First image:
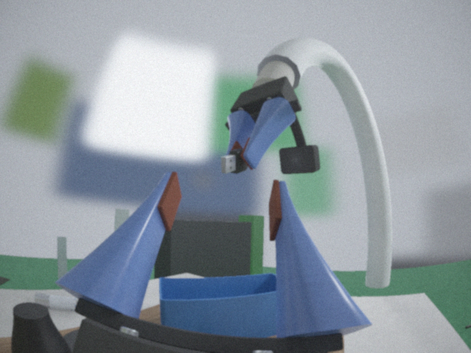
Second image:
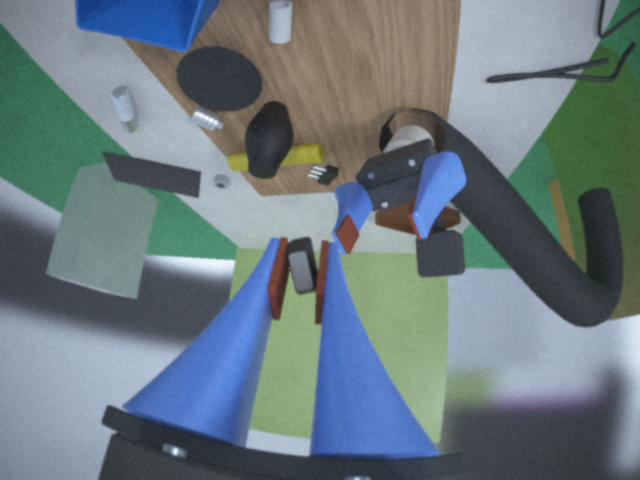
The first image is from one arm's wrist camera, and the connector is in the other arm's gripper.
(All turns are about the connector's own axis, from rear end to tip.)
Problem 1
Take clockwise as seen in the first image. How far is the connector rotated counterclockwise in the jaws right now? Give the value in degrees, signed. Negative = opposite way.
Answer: -16
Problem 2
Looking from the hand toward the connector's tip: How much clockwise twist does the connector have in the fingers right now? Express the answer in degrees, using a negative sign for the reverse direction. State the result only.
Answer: -16
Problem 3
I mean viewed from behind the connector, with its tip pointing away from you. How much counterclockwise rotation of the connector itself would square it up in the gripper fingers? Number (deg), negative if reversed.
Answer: -16
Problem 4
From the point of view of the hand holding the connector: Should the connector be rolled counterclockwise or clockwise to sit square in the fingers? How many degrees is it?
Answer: clockwise, 16 degrees
